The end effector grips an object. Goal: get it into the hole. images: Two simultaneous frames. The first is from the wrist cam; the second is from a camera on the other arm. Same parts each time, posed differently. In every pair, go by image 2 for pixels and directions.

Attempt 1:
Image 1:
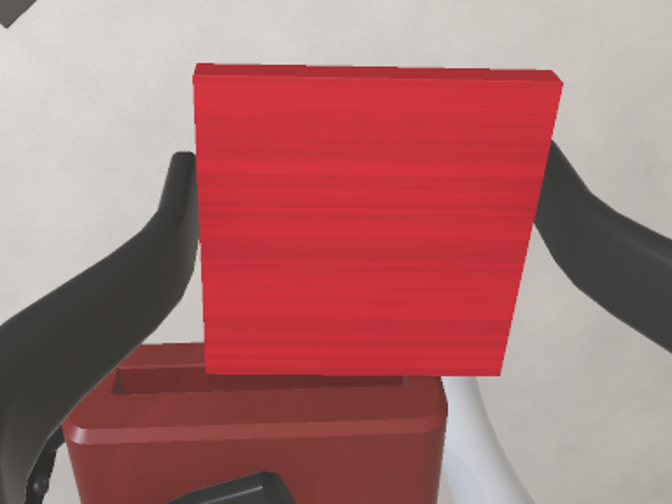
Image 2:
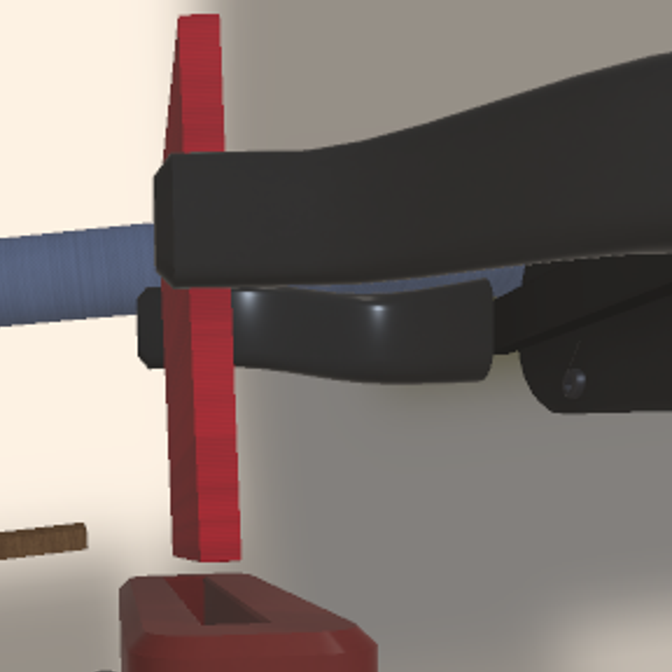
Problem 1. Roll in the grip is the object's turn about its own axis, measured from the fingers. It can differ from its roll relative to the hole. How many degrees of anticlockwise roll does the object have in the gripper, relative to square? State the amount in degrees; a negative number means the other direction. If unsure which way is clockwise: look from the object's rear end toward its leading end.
-1
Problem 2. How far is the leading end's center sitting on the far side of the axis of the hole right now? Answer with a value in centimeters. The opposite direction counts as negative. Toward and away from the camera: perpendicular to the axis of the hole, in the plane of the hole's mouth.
1.88
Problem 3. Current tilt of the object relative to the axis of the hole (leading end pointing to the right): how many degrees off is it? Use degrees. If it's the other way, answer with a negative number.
1
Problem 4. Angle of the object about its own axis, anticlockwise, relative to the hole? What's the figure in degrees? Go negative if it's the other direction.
-1
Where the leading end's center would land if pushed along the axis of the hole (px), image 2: (200, 582)

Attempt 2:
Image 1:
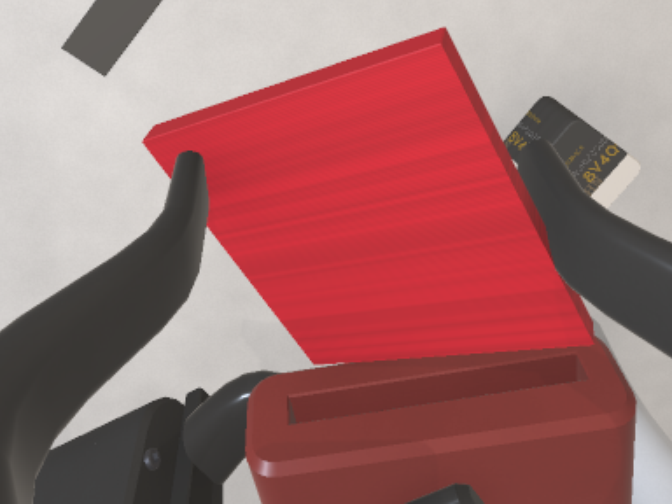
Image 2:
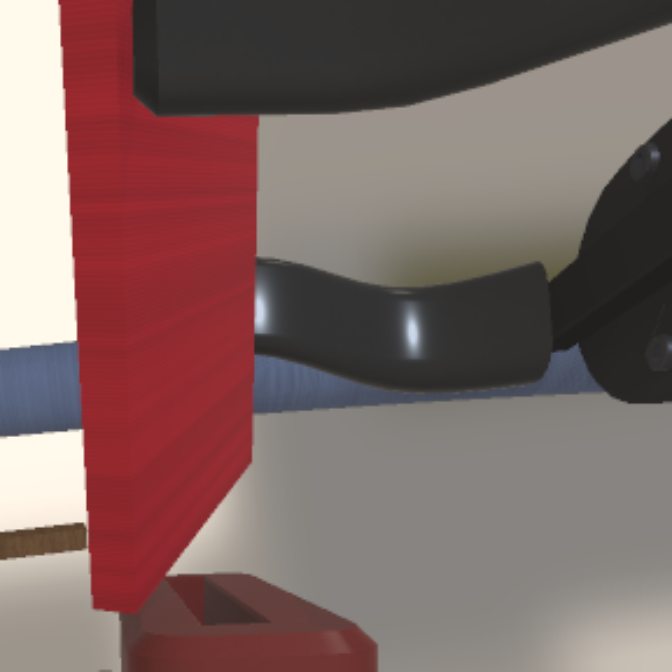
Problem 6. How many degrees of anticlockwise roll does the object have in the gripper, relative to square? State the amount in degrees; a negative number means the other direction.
-21
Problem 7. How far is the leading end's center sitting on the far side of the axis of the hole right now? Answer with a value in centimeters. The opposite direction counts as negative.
0.24
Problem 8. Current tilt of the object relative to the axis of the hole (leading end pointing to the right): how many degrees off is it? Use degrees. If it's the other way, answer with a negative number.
-1
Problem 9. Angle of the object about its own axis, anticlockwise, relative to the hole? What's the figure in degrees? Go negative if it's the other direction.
-21
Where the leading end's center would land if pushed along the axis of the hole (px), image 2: (190, 592)

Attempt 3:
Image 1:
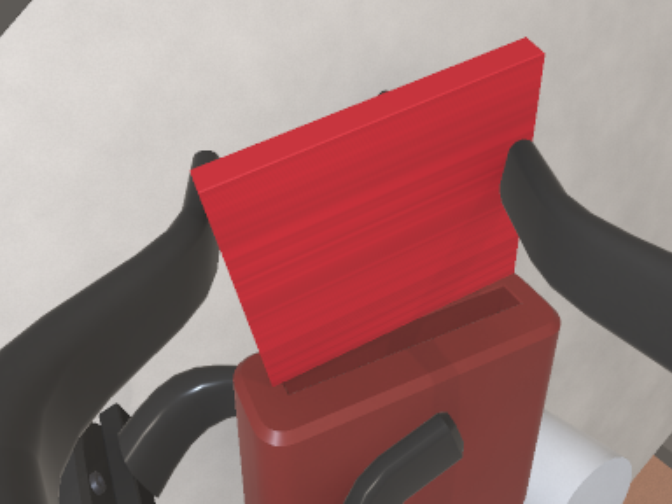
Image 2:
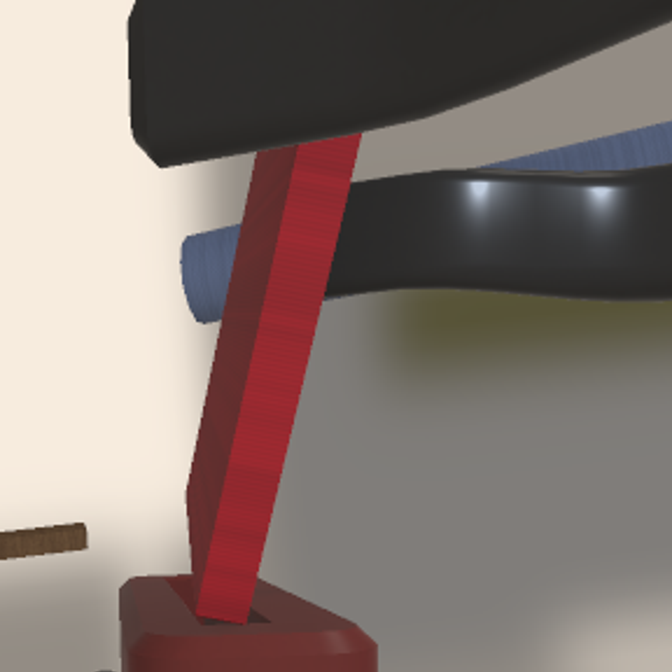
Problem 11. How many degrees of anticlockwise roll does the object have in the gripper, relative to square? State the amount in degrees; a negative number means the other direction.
20
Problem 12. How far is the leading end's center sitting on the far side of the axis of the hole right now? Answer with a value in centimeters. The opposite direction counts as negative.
-0.39
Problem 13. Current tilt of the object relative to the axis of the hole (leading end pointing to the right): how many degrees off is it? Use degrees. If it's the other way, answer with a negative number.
-13
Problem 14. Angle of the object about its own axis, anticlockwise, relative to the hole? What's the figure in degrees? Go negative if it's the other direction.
-3
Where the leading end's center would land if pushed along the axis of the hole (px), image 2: (209, 597)
